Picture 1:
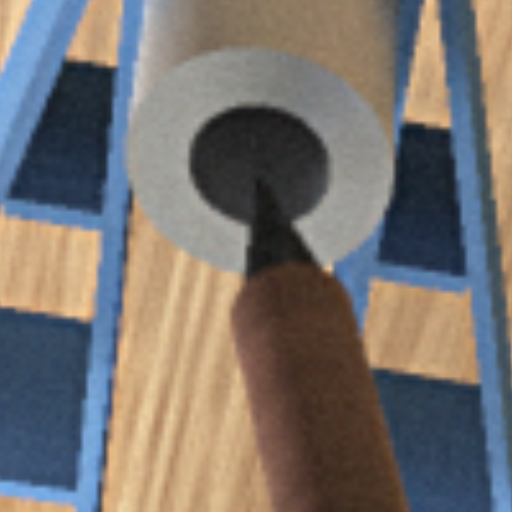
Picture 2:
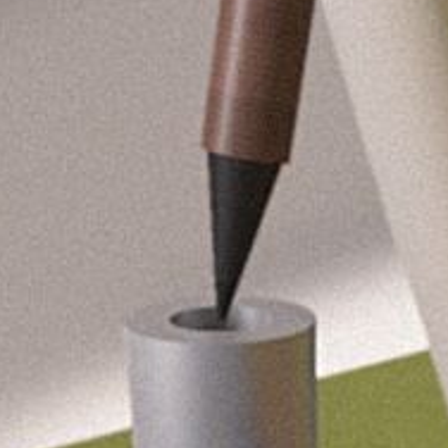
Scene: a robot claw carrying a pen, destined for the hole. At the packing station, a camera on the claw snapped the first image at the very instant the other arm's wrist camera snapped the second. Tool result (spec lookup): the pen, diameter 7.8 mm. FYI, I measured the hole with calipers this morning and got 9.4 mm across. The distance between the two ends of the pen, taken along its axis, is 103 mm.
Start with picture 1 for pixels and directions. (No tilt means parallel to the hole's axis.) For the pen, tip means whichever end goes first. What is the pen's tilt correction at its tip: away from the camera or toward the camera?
The tip needs 3° toward the camera.
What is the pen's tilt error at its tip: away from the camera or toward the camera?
The tip is off by 3° away from the camera.
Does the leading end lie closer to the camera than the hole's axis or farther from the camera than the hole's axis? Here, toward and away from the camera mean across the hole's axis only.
Farther
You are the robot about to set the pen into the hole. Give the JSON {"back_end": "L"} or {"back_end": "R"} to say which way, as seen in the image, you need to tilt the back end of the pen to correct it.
{"back_end": "L"}
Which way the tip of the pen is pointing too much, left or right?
It points too much to the left.
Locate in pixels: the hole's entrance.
(260, 167)
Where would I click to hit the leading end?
(260, 185)
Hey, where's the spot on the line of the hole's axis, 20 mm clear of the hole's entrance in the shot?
(243, 356)
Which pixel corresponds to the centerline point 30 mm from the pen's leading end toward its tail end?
(329, 469)
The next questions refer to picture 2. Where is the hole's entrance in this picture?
(220, 318)
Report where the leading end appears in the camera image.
(221, 319)
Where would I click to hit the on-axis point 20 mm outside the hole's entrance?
(210, 88)
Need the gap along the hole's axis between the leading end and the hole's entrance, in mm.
0 mm
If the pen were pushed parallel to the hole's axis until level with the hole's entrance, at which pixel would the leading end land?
(221, 321)
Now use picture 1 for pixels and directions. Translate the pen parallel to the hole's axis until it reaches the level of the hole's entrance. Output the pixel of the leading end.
(260, 183)
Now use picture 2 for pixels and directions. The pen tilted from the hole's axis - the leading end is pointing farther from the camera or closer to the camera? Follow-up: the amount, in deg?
Closer, 2°
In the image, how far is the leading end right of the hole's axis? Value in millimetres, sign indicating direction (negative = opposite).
0
